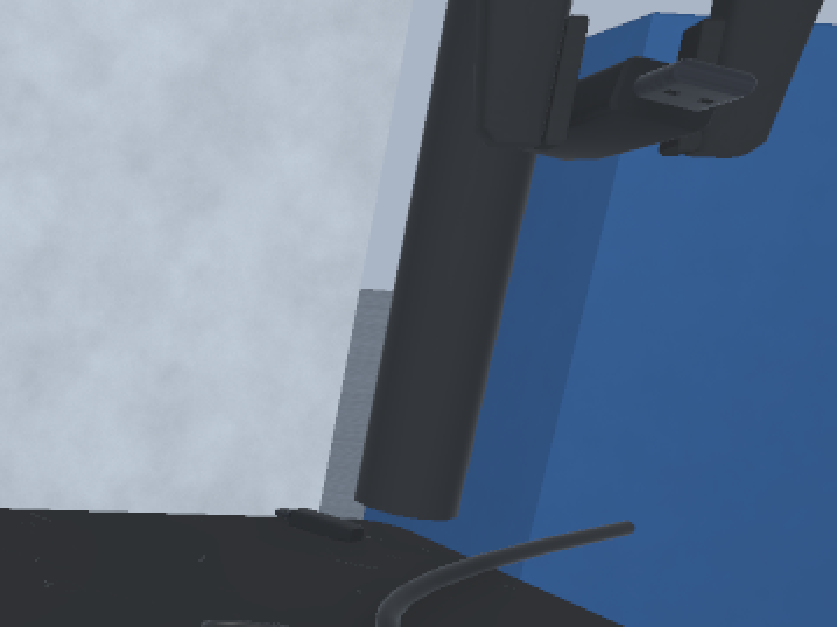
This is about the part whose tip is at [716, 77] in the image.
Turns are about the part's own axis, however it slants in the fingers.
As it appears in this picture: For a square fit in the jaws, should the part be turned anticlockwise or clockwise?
anticlockwise

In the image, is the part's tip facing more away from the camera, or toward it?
toward

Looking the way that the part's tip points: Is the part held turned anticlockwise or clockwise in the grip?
anticlockwise

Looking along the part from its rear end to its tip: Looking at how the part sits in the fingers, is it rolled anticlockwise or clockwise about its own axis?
anticlockwise
